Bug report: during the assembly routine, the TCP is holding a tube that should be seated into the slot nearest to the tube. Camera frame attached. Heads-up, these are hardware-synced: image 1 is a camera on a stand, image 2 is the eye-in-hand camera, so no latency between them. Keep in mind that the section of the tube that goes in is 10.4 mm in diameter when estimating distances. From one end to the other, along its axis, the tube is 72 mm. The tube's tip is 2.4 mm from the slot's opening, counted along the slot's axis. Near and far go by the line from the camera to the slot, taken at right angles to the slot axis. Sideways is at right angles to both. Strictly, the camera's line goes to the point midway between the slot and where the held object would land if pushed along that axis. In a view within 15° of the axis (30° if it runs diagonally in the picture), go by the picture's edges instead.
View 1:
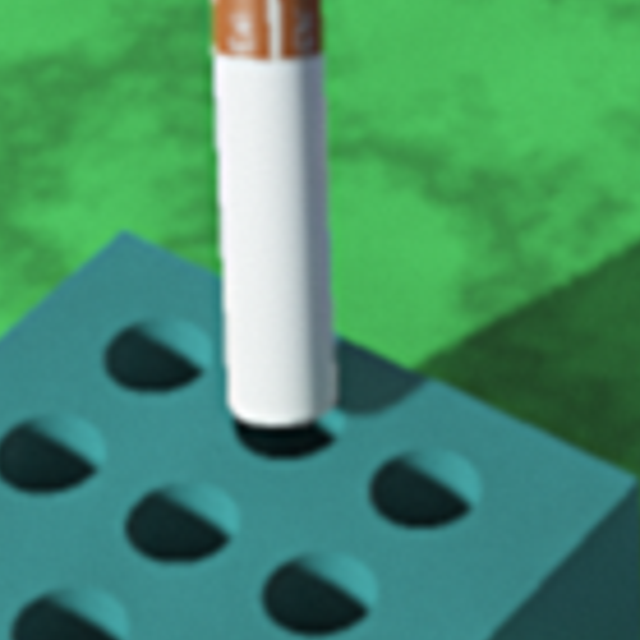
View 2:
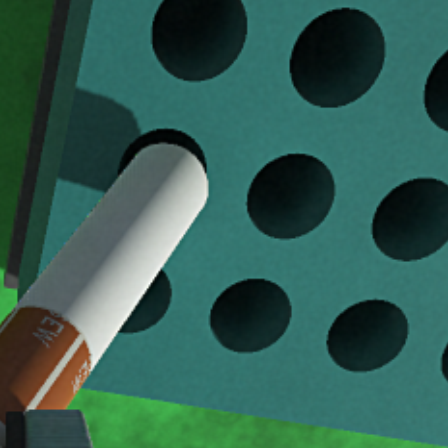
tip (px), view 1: x=283, y=409
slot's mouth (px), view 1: x=288, y=421
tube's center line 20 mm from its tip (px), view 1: x=276, y=212
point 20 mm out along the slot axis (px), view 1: x=272, y=274
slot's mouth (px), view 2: x=162, y=173
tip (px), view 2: x=170, y=179
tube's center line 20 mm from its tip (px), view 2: x=106, y=266
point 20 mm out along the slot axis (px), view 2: x=181, y=234
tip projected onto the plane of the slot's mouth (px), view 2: x=168, y=173
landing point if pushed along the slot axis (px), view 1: x=285, y=426
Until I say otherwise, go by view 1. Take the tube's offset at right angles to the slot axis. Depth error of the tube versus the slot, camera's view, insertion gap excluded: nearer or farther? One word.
nearer
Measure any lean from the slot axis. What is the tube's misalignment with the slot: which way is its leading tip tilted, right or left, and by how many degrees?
Left, 4 degrees
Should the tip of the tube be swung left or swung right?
It should be swung right.
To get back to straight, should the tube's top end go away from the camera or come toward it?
Toward
